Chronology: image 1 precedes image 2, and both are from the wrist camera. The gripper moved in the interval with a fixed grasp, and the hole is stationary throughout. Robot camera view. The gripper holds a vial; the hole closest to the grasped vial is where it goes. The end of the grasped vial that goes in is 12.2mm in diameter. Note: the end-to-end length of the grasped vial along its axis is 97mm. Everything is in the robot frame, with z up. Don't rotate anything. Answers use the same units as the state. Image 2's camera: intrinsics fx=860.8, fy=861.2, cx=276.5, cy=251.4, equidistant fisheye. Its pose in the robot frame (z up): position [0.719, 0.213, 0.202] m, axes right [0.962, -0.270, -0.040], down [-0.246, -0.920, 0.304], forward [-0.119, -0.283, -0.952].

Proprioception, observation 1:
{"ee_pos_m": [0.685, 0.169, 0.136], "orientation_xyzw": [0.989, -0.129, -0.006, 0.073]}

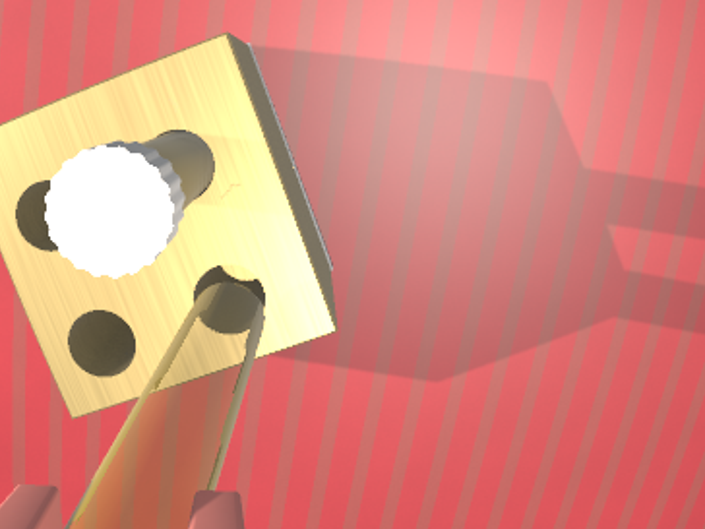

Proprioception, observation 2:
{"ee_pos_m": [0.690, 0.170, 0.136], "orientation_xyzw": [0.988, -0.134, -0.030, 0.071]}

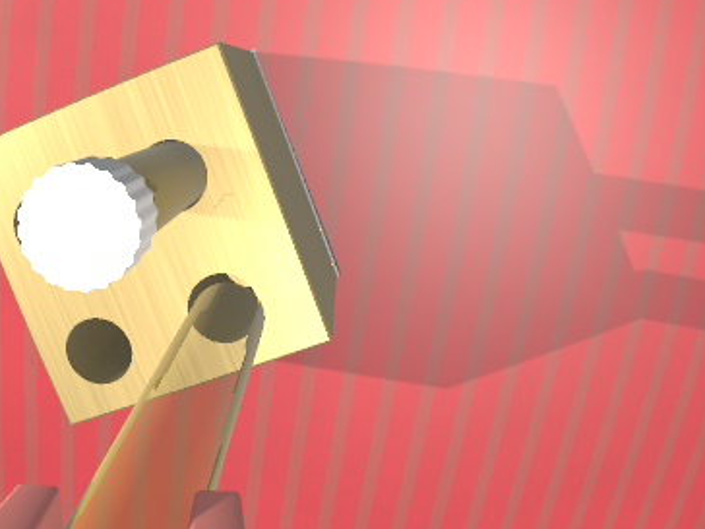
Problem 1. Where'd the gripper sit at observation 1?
[0.685, 0.169, 0.136]
